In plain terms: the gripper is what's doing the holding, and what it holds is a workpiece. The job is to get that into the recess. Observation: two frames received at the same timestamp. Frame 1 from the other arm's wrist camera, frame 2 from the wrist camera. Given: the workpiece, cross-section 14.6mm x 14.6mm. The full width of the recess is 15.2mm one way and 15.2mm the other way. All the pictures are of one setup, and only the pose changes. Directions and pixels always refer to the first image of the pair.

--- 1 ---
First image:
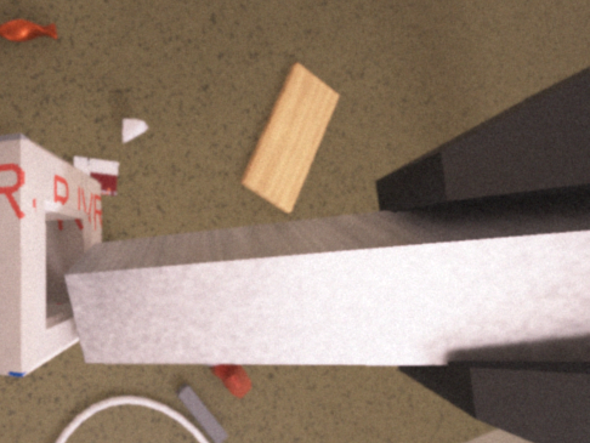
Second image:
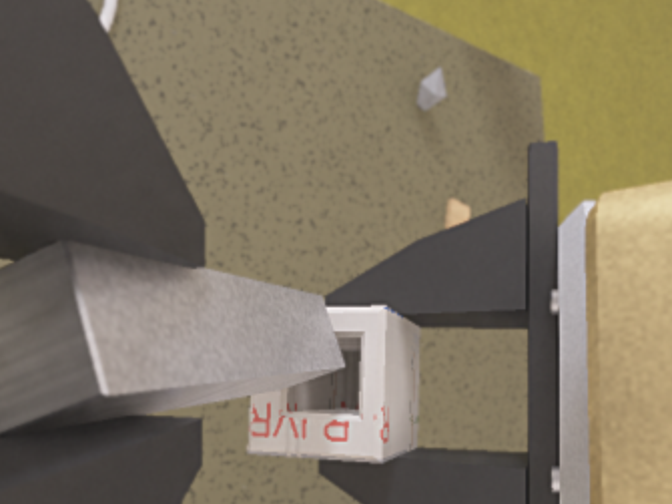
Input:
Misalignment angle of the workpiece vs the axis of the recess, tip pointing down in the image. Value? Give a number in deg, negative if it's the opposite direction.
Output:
5
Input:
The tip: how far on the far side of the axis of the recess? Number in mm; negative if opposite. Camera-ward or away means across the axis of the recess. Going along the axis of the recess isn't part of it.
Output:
4.5
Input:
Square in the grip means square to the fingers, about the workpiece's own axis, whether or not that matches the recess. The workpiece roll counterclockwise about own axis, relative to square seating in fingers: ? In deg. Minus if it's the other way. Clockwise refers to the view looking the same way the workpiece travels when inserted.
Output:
19
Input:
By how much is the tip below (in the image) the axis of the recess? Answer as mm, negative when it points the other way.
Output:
5.7

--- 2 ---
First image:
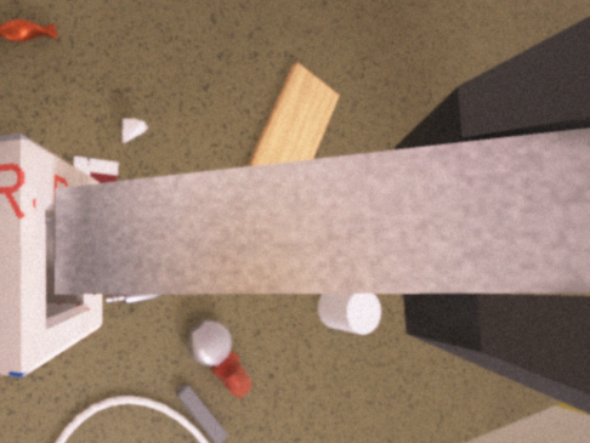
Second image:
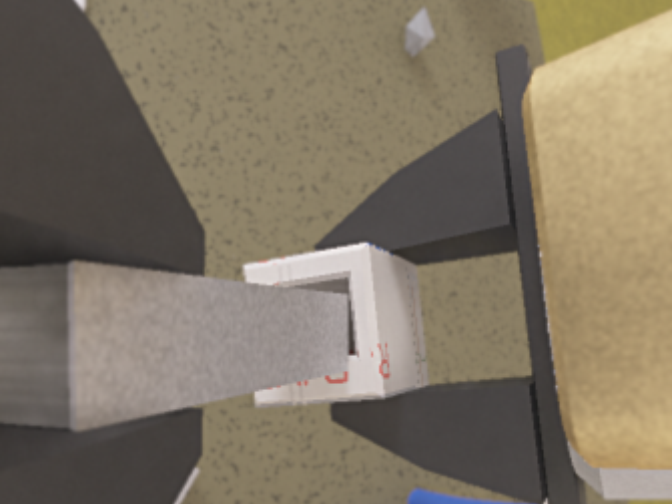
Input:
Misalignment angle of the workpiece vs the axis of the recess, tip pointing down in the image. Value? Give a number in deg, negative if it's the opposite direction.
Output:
2
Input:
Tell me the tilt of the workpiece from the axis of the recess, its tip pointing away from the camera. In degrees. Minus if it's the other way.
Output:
0
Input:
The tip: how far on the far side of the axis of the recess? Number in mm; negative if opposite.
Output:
0.1
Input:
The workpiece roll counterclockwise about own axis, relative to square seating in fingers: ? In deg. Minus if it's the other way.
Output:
0
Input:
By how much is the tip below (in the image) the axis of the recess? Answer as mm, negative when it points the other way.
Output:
-2.4

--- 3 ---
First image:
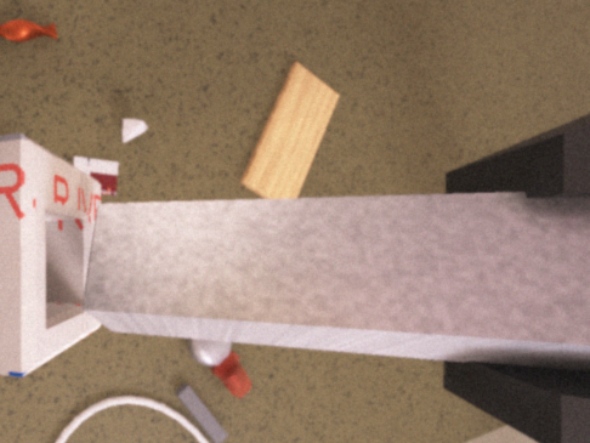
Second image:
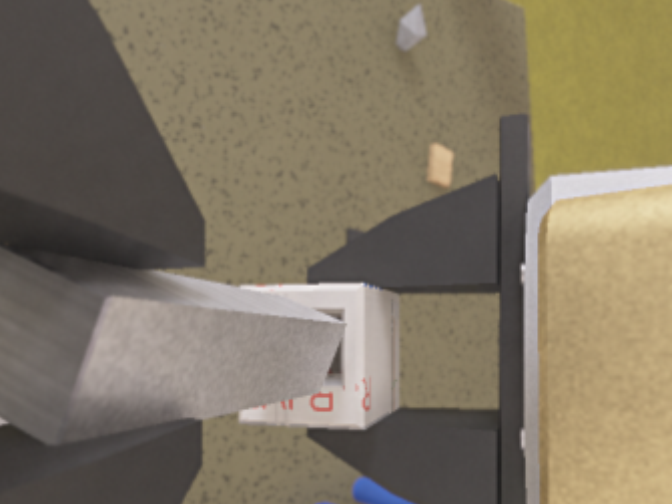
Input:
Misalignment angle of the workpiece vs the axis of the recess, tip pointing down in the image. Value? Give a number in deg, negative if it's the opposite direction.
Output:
-1
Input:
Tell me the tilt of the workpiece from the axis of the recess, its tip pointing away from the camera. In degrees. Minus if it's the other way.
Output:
-1
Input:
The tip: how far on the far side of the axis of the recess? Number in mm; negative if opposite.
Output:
-1.4
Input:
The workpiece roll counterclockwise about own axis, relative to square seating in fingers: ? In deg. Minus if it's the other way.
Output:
-22
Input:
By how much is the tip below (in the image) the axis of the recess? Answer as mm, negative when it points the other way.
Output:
1.4

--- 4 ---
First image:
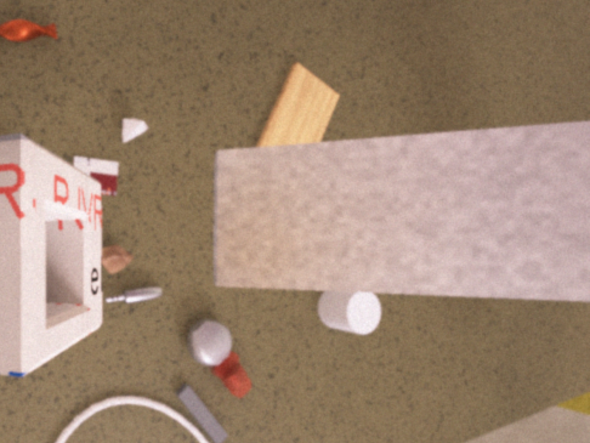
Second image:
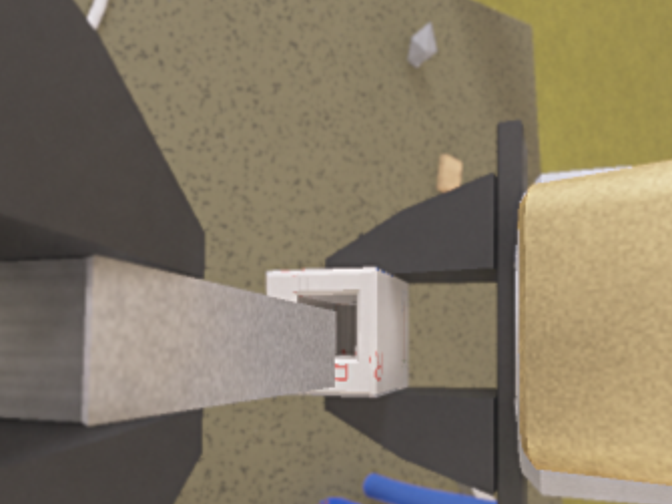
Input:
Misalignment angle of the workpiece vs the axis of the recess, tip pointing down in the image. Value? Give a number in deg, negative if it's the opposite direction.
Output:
-1
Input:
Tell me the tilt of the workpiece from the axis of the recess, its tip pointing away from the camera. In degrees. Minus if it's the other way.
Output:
0
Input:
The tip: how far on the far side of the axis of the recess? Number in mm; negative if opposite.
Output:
-3.1
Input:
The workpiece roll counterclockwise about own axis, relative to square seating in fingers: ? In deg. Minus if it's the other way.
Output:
0
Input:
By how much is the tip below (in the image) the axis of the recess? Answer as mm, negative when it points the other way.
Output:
-5.2
